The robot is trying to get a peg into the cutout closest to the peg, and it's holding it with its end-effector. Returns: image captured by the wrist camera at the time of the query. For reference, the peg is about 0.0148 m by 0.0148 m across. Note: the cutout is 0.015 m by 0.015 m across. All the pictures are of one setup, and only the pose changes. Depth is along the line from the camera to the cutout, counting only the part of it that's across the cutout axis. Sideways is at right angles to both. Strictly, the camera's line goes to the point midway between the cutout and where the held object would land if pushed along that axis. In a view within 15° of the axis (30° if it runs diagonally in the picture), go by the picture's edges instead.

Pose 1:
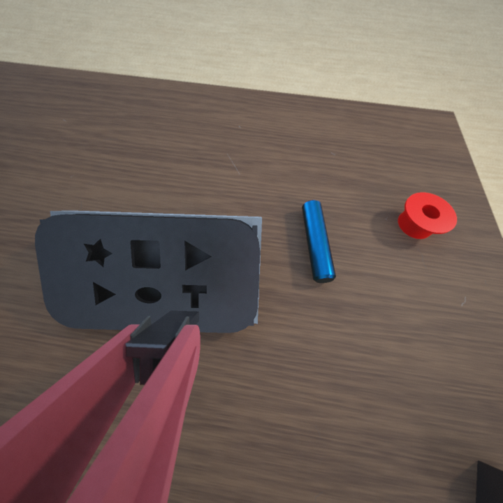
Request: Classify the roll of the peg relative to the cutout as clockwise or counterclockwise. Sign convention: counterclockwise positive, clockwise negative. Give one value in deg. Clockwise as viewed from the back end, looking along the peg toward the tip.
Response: 1
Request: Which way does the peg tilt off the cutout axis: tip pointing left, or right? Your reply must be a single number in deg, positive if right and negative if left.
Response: 8
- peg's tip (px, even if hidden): (185, 324)
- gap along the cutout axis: 0.022 m

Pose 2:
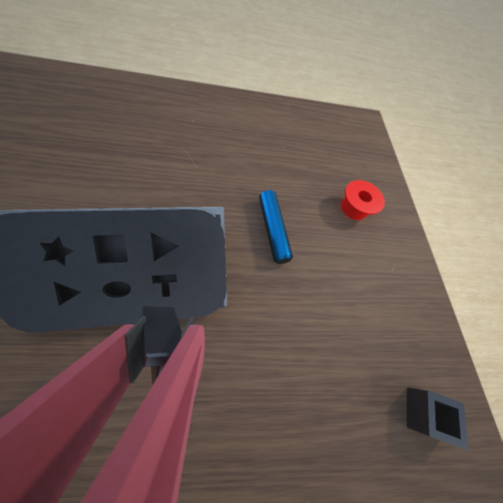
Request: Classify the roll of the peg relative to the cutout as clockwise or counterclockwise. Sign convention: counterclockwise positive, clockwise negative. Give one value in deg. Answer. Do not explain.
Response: -16
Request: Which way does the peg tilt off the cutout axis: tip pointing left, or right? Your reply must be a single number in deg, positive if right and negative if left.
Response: -15
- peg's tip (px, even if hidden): (155, 319)
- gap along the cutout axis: 0.032 m

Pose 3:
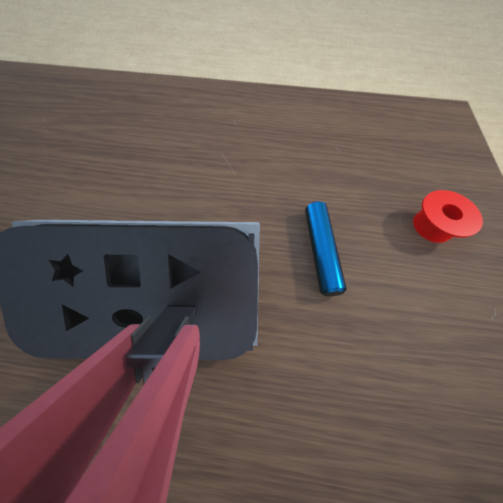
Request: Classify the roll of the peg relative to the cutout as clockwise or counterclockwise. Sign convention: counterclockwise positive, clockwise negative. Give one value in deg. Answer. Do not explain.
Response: 0
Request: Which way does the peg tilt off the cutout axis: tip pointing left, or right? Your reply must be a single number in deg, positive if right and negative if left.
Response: 0
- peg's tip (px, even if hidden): (182, 319)
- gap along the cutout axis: 0.000 m
